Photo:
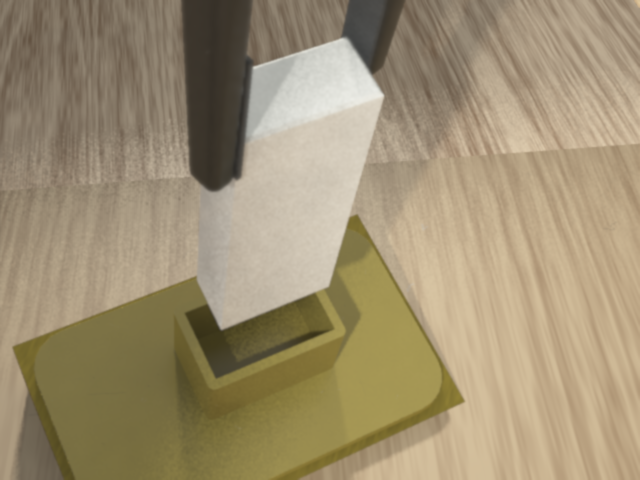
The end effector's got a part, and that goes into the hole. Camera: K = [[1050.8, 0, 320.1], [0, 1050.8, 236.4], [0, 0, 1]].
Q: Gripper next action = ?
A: It's lined up and straight, so push it straight in.

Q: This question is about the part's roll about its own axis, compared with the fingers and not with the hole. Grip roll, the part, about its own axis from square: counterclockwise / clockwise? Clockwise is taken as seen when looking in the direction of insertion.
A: clockwise

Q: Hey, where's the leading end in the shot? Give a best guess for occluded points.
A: (263, 284)

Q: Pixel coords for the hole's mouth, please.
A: (260, 321)

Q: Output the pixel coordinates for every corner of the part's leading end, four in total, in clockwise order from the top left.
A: (200, 282), (301, 243), (324, 286), (222, 327)

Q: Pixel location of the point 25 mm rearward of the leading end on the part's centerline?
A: (270, 237)

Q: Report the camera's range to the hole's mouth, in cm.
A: 29.4 cm

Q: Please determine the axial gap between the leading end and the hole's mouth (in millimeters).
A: 27.3

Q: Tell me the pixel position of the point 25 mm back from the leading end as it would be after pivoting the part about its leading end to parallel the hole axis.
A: (270, 237)

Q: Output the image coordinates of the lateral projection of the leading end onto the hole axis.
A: (267, 277)

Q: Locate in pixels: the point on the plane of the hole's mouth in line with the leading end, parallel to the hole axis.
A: (255, 327)
